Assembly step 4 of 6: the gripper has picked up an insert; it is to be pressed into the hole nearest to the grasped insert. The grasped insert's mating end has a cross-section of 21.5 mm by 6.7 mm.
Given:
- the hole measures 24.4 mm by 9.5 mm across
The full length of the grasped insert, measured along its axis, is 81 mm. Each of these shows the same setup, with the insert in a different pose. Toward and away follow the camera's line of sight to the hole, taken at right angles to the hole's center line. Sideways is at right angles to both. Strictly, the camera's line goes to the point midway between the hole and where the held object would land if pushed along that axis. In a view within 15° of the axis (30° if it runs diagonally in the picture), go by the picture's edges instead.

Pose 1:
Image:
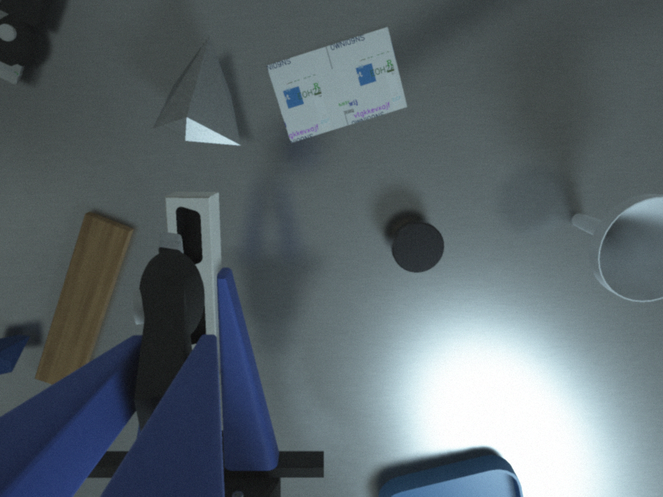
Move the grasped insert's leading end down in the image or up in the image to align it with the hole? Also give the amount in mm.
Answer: Up, 2.3 mm
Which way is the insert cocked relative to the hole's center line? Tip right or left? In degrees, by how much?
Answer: Left, 14.2 deg
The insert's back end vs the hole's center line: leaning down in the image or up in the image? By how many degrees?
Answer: Down, 13.4 deg
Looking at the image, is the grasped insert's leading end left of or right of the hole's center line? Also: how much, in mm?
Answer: Right, 0.8 mm
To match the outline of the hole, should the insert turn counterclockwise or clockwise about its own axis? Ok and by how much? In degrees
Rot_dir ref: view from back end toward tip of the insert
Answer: Clockwise, 1.1 deg
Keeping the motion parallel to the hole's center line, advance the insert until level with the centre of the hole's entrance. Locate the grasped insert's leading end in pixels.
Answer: (191, 243)

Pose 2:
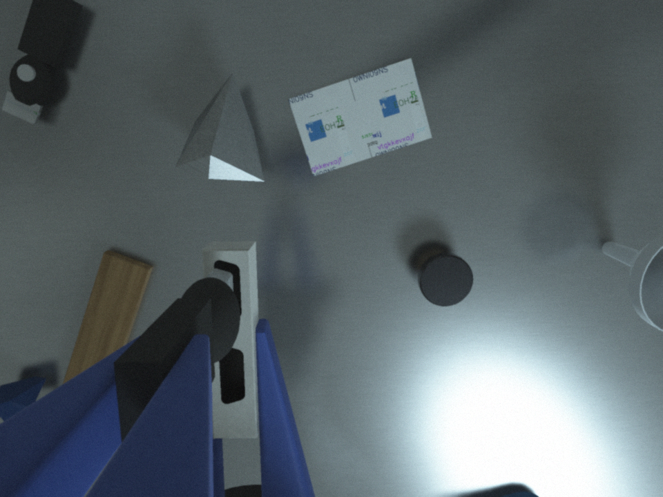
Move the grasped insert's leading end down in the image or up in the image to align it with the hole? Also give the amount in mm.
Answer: 0.0 mm
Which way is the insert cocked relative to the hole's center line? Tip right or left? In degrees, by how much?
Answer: 0.0 deg
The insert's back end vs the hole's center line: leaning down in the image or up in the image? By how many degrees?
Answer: 0.0 deg
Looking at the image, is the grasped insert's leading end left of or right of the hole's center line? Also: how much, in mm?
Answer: 0.0 mm
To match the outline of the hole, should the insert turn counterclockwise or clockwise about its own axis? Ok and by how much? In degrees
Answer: 0.0 deg
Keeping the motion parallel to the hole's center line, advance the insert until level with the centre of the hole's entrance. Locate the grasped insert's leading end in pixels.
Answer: (228, 291)

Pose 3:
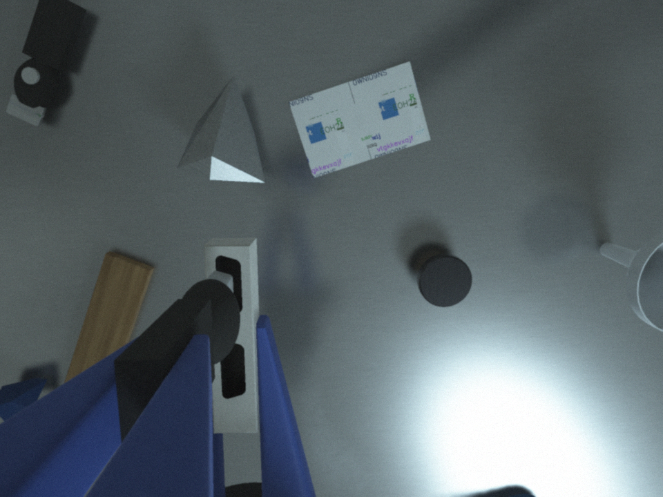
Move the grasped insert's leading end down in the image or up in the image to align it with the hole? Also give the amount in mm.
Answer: Up, 2.1 mm
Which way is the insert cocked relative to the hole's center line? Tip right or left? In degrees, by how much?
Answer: 0.0 deg
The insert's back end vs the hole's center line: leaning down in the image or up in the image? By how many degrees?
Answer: 0.0 deg
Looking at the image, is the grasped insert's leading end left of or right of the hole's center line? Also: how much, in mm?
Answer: Right, 0.1 mm
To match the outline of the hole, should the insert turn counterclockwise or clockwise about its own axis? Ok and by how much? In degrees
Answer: 0.0 deg
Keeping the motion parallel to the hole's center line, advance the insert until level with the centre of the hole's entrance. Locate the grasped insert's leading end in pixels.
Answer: (229, 292)

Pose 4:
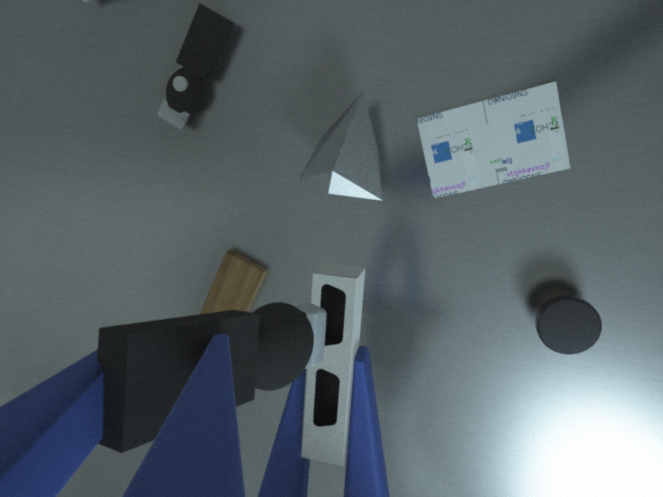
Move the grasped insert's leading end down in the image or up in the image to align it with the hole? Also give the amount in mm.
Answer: Up, 2.3 mm
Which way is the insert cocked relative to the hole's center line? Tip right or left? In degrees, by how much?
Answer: Right, 16.0 deg
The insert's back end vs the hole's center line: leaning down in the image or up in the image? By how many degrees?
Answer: Up, 10.1 deg
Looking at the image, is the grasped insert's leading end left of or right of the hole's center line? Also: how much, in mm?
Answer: Left, 2.0 mm
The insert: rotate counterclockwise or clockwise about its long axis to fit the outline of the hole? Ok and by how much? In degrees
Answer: Clockwise, 4.0 deg
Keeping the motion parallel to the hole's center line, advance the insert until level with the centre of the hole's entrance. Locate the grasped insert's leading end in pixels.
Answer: (326, 321)

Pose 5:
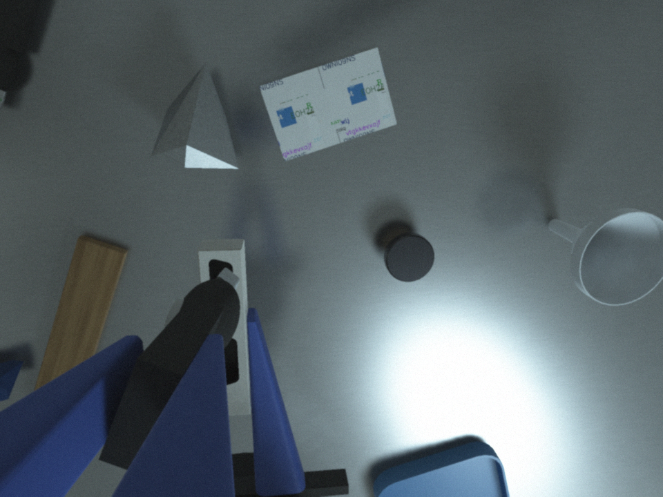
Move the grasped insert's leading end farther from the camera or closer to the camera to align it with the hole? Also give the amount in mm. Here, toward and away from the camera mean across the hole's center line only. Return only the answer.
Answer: Farther, 5.6 mm
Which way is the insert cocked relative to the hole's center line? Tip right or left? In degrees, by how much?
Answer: Right, 6.5 deg
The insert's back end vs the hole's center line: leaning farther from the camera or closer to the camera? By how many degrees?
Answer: Closer, 2.7 deg
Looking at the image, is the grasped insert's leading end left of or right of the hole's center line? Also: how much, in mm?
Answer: Right, 1.3 mm
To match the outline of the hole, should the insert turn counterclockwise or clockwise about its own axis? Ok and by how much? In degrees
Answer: Counterclockwise, 23.8 deg
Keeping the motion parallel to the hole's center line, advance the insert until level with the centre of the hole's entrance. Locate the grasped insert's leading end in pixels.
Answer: (228, 275)

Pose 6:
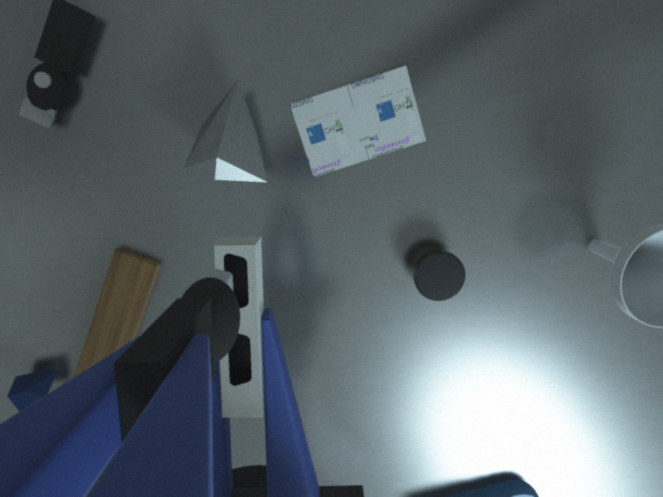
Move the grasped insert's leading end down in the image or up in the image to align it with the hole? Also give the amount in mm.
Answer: Down, 1.2 mm
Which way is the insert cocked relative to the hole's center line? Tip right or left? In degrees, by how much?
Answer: Right, 0.1 deg
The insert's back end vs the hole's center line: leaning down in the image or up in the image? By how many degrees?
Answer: Down, 0.1 deg
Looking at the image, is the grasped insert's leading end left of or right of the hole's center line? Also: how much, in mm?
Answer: 0.0 mm
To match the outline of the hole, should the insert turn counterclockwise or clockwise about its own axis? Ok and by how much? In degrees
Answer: 0.0 deg
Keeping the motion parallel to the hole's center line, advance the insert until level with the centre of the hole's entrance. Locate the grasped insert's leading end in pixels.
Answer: (236, 279)

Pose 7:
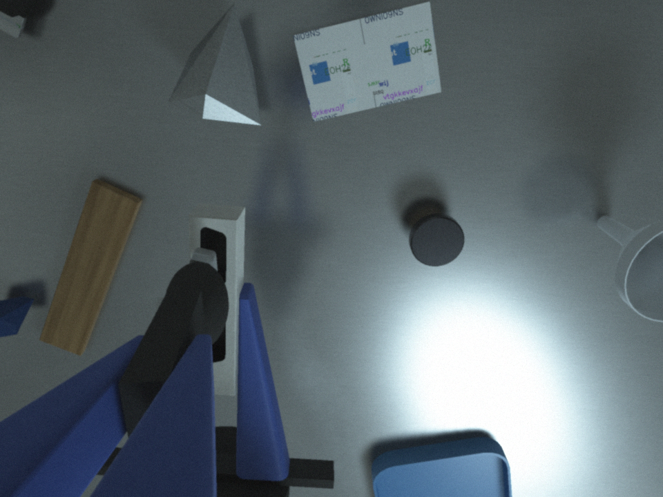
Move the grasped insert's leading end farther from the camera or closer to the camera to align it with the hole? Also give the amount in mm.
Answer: Closer, 2.5 mm
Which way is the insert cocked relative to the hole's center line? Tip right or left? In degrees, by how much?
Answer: Left, 3.9 deg
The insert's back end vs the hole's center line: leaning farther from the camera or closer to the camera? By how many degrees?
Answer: Closer, 3.7 deg
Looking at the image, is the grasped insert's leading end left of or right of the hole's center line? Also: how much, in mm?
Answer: Right, 1.4 mm
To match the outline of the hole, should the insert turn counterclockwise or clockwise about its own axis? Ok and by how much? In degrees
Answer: Clockwise, 5.0 deg
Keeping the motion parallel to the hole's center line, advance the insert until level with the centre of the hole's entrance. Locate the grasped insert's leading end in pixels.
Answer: (213, 266)

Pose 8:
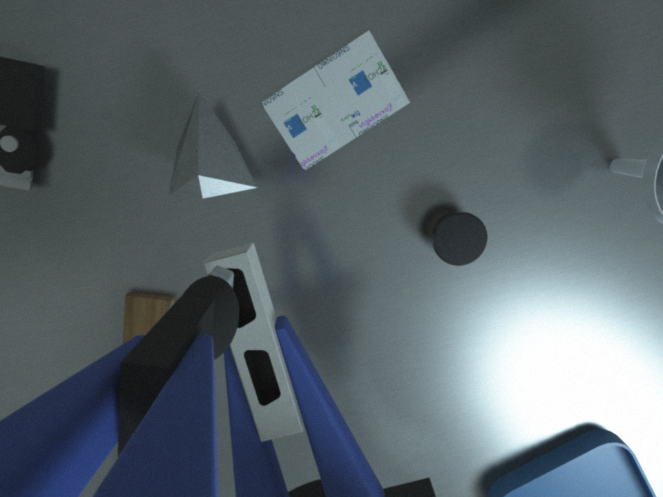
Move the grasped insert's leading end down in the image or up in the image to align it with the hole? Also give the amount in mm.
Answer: Down, 3.4 mm
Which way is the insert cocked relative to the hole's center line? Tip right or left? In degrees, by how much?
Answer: Left, 0.3 deg
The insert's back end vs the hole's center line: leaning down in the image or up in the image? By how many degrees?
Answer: Down, 1.0 deg
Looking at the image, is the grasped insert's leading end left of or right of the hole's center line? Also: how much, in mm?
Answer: Left, 3.8 mm
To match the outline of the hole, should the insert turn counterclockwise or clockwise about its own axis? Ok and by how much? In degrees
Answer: Counterclockwise, 21.5 deg
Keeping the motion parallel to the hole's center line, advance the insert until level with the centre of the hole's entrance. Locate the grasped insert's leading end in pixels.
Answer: (227, 288)
